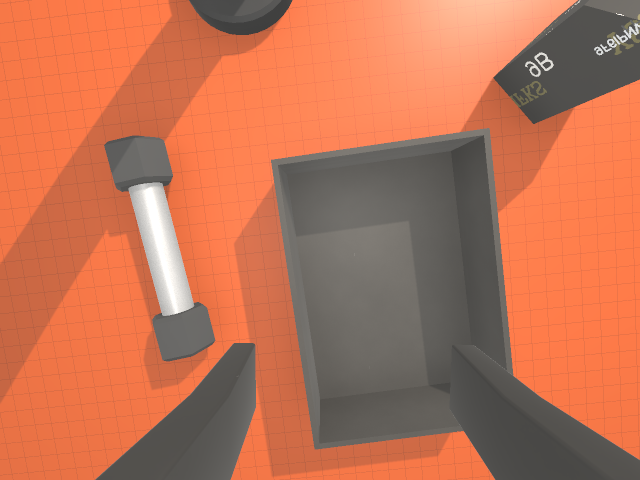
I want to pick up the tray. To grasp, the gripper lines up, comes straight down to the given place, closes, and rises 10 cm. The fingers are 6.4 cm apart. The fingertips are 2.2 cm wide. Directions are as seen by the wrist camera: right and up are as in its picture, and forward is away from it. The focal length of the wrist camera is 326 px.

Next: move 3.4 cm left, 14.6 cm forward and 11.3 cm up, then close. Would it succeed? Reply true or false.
false
